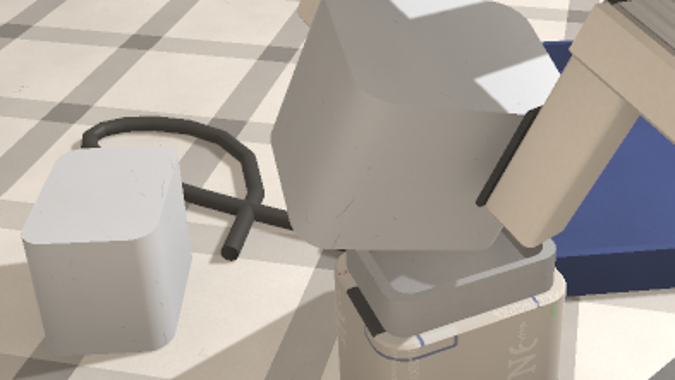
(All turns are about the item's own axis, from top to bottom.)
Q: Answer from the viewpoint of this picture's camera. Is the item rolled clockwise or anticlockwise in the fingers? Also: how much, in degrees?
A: clockwise, 26.0 degrees

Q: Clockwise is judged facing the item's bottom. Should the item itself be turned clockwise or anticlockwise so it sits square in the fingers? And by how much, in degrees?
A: clockwise, 26.0 degrees

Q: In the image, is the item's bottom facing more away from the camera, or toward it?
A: away

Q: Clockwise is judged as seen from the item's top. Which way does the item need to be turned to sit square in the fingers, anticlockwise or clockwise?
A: anticlockwise

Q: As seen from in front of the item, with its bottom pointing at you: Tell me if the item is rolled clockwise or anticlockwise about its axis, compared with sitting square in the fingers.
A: anticlockwise
